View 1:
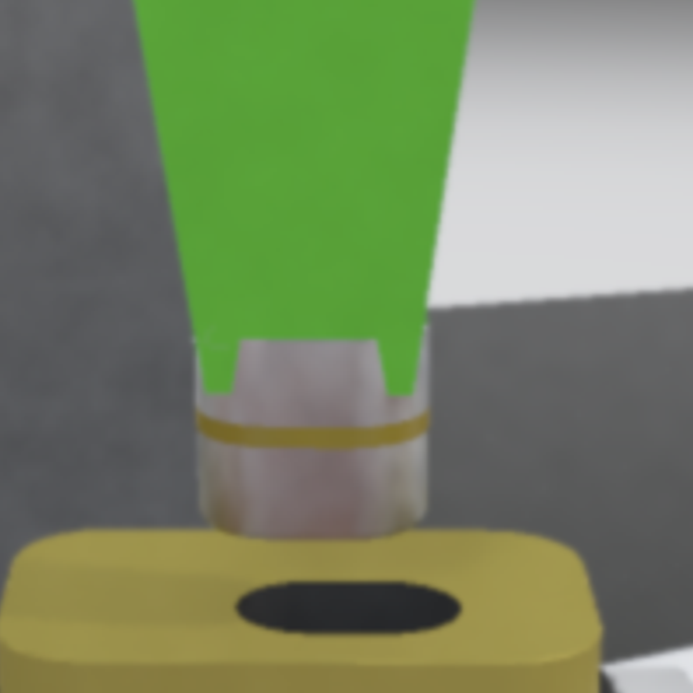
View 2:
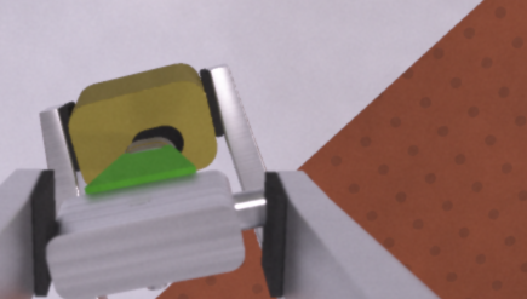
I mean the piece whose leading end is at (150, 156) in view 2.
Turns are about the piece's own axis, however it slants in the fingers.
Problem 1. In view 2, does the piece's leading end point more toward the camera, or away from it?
Away
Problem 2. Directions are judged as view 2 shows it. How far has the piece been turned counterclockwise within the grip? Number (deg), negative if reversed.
+12
